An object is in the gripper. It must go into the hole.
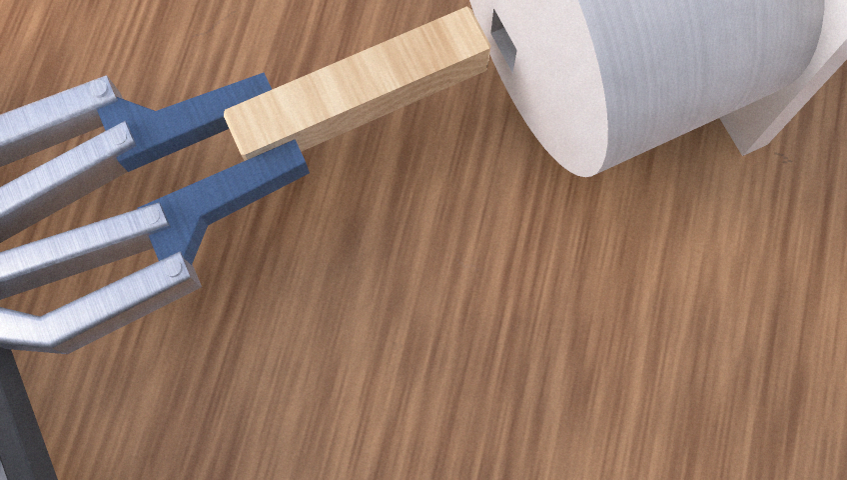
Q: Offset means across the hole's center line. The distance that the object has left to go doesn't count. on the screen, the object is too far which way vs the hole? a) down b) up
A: b
